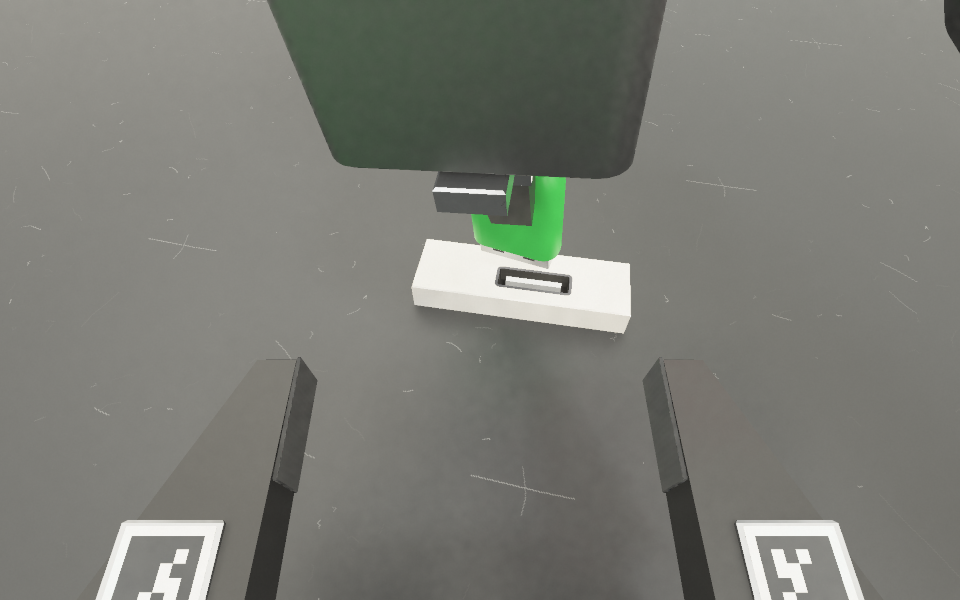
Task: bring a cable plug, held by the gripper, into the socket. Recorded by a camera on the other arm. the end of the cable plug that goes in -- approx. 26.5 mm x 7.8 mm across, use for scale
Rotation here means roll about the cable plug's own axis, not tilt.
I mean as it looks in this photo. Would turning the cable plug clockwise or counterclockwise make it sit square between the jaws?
Counterclockwise

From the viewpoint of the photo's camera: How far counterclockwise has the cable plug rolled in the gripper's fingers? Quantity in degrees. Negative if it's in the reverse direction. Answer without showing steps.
-14

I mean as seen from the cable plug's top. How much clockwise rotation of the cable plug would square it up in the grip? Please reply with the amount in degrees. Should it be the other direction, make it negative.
-14
